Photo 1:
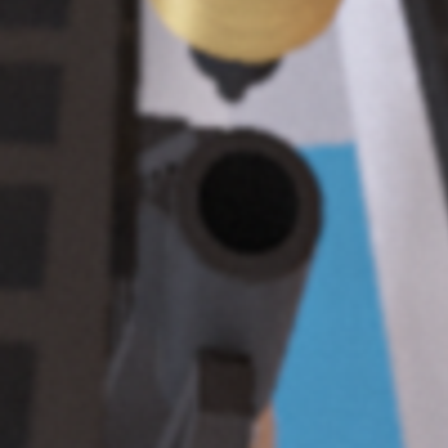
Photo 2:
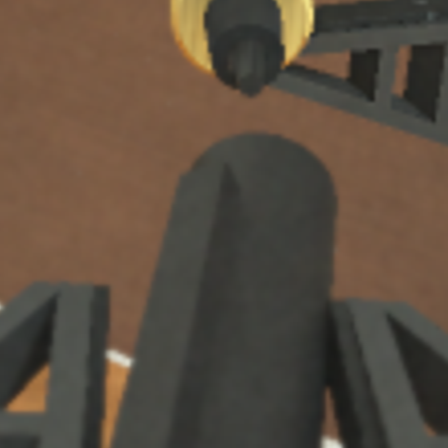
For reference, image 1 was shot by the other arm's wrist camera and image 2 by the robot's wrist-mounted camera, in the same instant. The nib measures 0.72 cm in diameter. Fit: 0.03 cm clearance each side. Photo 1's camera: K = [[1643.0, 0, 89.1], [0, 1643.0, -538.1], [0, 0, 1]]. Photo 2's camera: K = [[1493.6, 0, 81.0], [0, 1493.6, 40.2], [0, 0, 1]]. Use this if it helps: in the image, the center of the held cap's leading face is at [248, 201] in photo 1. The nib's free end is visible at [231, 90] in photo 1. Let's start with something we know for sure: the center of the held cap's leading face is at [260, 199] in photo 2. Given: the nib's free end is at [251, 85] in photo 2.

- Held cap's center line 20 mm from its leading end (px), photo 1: [231, 287]
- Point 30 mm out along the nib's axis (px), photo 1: [210, 293]
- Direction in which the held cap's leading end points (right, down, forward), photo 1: [0.00, -0.69, -0.73]
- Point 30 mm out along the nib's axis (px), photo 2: [278, 285]
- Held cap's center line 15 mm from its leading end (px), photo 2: [242, 310]
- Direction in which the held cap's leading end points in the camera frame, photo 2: [0.18, -0.40, 0.90]
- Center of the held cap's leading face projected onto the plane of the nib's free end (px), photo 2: [248, 107]
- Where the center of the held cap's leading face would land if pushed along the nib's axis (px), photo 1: [261, 90]
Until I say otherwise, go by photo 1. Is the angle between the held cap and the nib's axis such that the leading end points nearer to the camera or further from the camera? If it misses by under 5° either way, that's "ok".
Nearer
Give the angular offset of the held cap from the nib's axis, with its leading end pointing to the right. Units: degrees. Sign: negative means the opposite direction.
1
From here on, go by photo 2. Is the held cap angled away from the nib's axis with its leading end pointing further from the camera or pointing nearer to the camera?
Further
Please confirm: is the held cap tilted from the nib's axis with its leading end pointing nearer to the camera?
No
